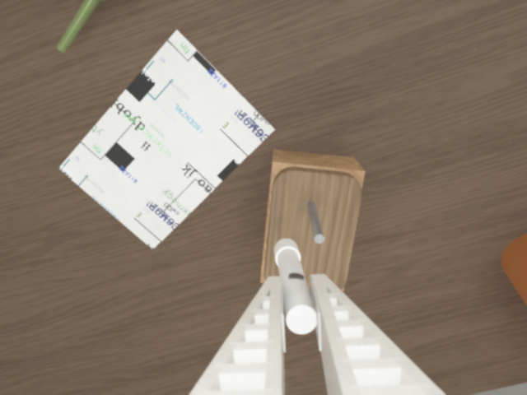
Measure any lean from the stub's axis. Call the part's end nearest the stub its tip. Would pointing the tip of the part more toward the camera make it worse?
No

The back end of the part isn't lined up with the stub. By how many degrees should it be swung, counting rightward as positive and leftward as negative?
-4°

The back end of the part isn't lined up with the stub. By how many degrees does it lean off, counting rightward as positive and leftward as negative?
+4°

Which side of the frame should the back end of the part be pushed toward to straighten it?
Left

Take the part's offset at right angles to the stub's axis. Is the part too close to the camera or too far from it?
Too far

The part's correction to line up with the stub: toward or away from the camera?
Toward

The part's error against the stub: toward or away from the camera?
Away

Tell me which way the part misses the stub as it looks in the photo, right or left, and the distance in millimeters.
Left, 17.4 millimeters

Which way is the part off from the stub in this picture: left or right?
left

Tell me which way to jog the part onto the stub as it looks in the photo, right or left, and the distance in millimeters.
Right, 17.4 millimeters
